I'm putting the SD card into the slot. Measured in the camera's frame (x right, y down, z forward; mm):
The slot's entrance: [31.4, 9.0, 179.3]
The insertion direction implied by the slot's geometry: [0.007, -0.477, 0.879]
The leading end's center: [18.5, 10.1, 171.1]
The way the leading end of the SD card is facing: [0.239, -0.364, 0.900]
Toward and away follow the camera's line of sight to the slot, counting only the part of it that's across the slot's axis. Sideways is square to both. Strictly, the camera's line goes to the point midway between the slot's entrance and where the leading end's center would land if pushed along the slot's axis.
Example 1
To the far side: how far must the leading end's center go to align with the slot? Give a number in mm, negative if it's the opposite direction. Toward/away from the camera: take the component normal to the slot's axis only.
+6

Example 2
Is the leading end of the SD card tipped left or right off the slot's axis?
right

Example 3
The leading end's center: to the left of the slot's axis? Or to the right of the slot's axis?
left

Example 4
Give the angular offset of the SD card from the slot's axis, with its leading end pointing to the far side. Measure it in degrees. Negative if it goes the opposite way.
+10
